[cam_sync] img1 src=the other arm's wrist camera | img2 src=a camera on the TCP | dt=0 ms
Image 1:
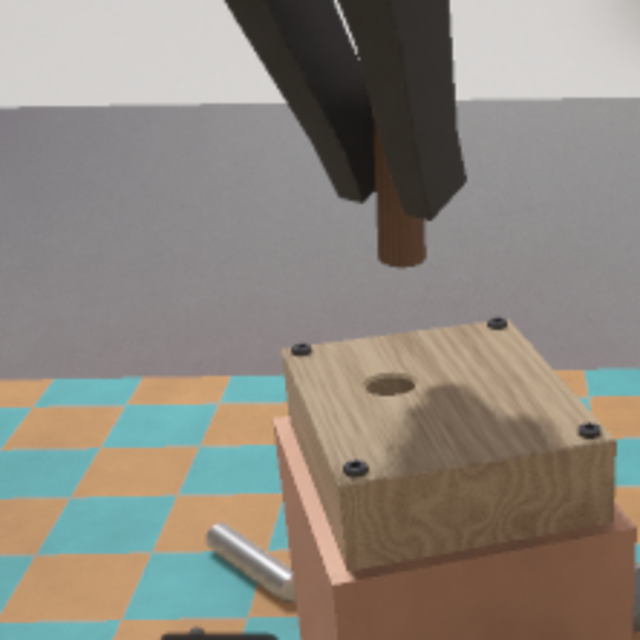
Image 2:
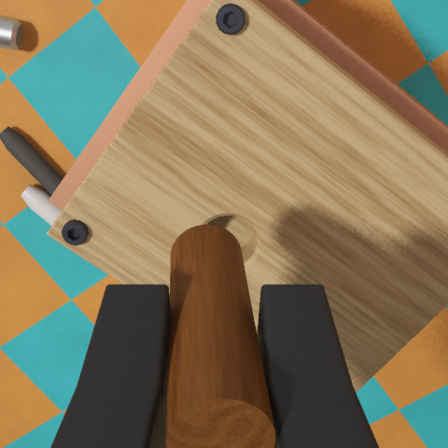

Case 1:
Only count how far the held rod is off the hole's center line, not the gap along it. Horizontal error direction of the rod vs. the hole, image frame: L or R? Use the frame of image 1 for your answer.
R

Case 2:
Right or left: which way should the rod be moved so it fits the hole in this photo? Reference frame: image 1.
left

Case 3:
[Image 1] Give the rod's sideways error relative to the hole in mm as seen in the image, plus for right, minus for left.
+5.7 mm

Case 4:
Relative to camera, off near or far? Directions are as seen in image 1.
Far

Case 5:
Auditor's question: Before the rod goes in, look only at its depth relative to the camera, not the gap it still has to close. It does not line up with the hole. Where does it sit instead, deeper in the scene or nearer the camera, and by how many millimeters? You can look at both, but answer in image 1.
Deeper in the scene, 11.9 mm

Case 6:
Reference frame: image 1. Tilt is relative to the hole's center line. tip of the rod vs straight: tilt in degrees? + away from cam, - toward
+6°

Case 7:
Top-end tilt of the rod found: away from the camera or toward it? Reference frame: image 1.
The top end is tilted 6° toward the camera.

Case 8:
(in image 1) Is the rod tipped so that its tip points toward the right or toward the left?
Its tip points toward the left.

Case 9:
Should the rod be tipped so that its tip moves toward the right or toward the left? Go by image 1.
Its tip should move toward the right.
